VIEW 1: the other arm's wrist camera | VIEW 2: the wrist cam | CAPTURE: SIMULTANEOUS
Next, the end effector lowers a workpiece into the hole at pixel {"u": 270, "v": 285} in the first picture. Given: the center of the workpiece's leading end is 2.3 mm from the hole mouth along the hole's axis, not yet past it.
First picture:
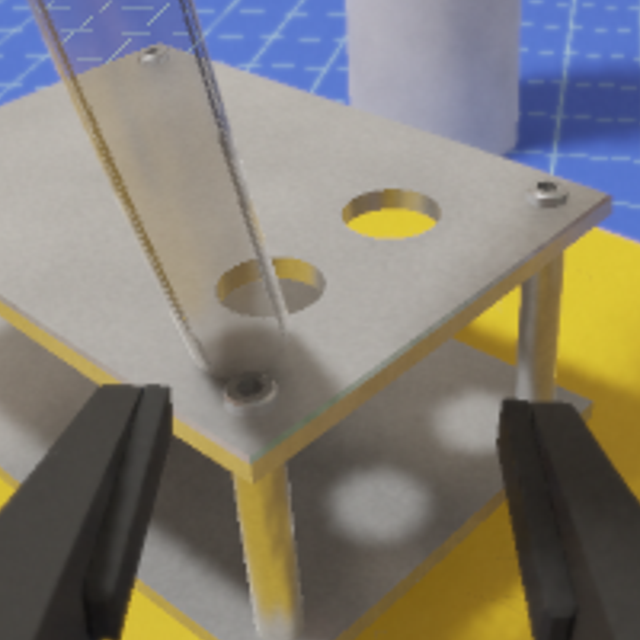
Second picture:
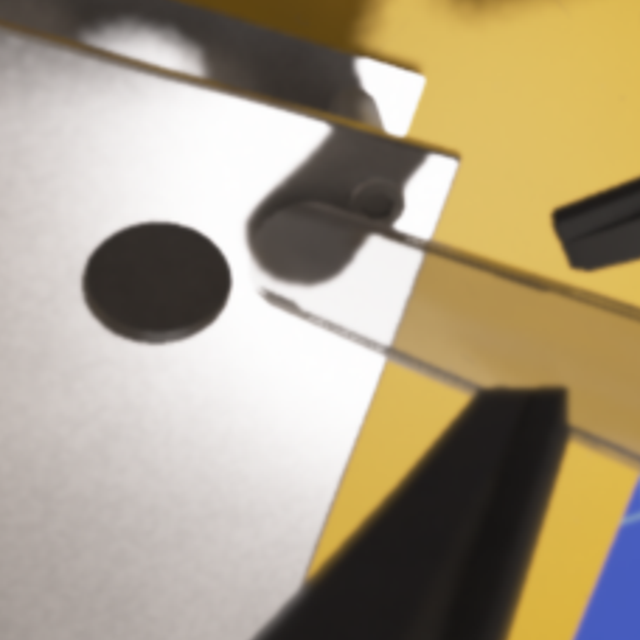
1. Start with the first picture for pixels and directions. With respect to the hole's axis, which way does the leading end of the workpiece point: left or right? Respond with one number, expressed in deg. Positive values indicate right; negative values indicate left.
+7
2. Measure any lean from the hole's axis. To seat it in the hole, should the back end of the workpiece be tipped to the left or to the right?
right
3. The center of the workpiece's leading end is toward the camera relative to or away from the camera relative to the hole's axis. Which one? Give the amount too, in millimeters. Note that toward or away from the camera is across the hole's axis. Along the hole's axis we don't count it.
10.5 mm toward
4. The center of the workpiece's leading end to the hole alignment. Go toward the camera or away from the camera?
Away
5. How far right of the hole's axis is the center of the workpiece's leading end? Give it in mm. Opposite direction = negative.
-3.4
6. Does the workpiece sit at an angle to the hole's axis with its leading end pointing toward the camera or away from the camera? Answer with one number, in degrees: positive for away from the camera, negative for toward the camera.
+26
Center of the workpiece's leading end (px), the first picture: [238, 332]
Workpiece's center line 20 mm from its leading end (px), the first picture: [188, 205]
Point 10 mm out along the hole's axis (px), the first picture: [262, 196]
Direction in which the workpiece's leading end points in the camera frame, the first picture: [0.06, 0.57, 0.82]
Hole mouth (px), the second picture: [159, 283]
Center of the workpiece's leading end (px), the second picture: [304, 258]
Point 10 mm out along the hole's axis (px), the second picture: [150, 333]
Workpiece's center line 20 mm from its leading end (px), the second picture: [439, 310]
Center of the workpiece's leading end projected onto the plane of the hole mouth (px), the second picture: [303, 248]
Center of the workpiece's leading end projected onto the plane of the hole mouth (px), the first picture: [241, 352]
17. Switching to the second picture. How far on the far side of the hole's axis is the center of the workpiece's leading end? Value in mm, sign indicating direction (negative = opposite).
-3.2
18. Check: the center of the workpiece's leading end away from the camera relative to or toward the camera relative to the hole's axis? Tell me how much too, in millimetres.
3.2 mm toward
